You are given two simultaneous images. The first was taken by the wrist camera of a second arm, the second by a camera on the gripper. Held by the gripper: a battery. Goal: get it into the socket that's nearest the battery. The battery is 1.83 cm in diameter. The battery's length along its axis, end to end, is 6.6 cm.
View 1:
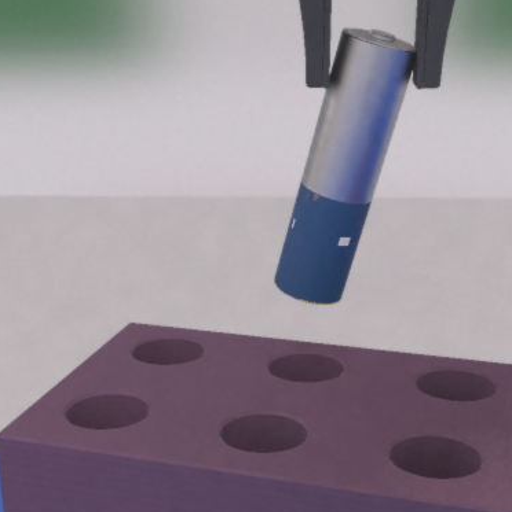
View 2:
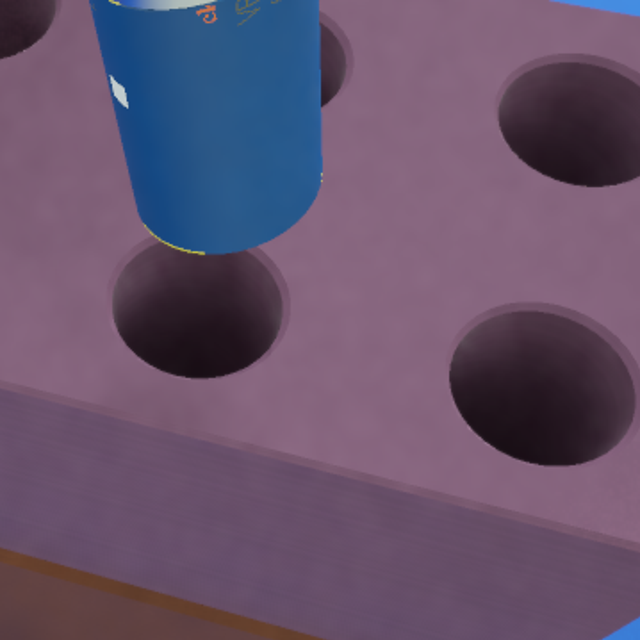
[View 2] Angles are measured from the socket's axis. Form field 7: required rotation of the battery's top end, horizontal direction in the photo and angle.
Right, 15°
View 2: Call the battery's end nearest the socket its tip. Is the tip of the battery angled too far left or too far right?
Too far right
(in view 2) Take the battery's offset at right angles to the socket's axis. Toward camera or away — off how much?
1 mm toward the camera.
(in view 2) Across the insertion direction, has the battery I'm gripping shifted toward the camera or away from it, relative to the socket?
It has shifted toward the camera.
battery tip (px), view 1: [307, 289]
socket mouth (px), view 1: [306, 365]
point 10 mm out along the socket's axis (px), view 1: [306, 331]
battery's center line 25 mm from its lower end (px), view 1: [333, 200]
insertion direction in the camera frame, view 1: [0.01, 0.92, 0.40]
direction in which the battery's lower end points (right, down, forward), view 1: [-0.23, 0.85, 0.46]
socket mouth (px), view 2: [197, 301]
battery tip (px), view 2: [226, 185]
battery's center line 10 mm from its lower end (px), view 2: [217, 107]
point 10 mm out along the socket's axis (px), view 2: [210, 248]
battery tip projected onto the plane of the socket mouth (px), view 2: [197, 307]
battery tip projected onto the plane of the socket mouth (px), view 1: [306, 364]
